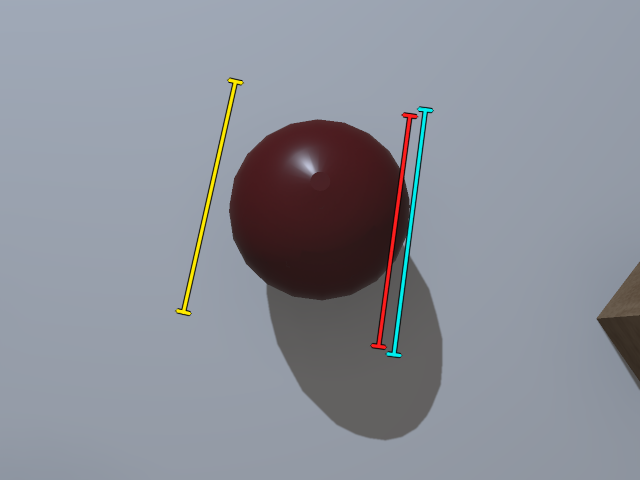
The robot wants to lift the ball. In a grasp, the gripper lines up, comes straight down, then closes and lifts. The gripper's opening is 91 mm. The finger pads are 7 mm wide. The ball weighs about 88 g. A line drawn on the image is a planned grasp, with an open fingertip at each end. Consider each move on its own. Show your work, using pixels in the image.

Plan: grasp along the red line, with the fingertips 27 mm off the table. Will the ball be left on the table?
Open fingertips: (378, 346) and (409, 115)
Way in: clear.
The fingers overlap it by 26 mm from their tips.
They meet a corner or a slope.
That's too steep for friction to hold.
Answer: Yes.

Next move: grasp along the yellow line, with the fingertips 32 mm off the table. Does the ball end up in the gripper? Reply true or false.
Open fingertips: (183, 312) and (235, 81)
Way in: clear.
Between the pads: nothing. They close 5 mm to the side of it.
Answer: false
